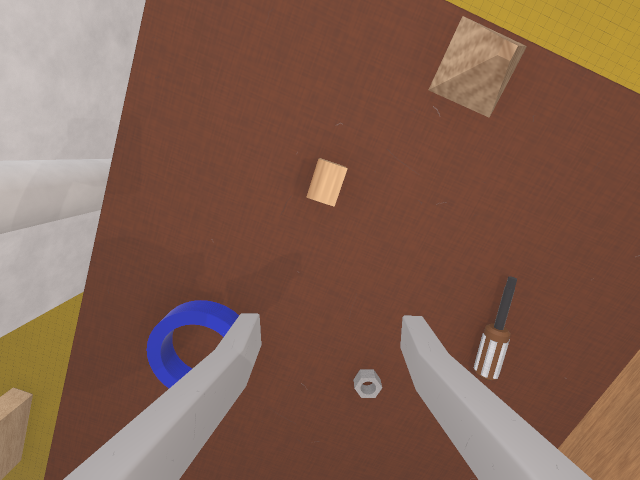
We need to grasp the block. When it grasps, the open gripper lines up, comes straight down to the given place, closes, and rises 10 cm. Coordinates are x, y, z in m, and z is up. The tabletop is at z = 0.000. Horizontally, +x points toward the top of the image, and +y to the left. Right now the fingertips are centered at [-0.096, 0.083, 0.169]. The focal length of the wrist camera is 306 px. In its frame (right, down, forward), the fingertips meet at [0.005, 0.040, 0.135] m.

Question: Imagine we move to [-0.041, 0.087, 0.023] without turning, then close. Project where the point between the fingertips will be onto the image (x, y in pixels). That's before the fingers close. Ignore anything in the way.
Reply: [326, 179]

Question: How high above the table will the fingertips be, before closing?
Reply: 0.023 m

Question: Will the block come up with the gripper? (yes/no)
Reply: yes

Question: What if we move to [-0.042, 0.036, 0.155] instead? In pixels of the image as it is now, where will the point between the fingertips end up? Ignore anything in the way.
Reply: [440, 206]

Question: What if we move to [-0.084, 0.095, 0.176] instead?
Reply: [299, 316]

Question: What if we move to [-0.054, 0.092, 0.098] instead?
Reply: [315, 210]

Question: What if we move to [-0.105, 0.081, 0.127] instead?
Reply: [333, 305]

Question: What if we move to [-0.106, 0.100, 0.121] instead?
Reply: [301, 302]

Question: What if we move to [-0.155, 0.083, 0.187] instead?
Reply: [329, 476]

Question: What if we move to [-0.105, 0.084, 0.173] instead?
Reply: [326, 356]

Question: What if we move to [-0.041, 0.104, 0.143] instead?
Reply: [286, 199]
